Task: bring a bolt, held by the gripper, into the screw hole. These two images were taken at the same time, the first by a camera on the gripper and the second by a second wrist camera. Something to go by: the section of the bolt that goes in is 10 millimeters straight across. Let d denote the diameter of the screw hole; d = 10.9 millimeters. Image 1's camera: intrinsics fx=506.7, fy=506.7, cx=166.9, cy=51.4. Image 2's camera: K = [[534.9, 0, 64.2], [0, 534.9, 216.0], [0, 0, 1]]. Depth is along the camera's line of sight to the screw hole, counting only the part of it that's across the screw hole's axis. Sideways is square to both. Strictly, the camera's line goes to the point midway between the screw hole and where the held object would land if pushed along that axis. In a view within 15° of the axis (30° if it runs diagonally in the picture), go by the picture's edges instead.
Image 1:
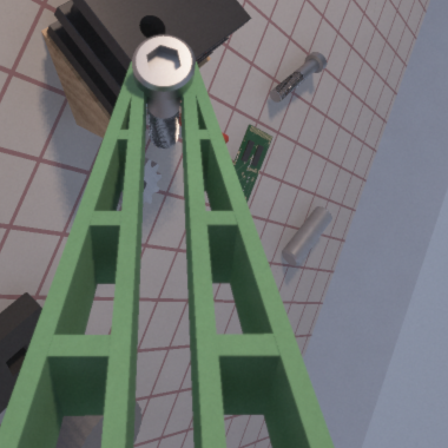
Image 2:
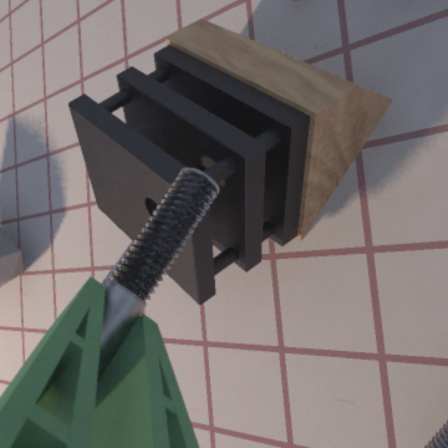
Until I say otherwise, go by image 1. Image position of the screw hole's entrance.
(152, 27)

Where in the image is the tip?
(163, 135)

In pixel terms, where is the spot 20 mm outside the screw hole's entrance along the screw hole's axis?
(173, 2)

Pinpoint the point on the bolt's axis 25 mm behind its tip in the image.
(163, 109)

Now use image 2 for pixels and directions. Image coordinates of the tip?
(200, 179)

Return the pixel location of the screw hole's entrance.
(155, 212)

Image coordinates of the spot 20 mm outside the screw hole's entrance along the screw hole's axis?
(102, 248)

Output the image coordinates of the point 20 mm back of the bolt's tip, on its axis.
(153, 253)

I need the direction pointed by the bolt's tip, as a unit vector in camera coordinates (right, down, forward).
[0.56, -0.81, 0.18]

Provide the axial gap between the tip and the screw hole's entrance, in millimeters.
2.9 mm

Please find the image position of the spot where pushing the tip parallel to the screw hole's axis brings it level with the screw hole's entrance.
(210, 173)

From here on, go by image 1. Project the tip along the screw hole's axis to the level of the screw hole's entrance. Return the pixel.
(160, 138)

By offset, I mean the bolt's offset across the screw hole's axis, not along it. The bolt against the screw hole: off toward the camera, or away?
toward the camera

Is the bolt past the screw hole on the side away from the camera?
No

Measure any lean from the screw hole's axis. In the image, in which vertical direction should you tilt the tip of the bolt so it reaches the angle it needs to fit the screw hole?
Up

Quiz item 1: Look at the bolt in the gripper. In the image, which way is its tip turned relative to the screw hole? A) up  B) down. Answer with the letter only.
B

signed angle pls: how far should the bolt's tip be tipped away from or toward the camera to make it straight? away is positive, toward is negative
-14°

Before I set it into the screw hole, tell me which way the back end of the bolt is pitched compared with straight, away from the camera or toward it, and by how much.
Toward the camera by 14°
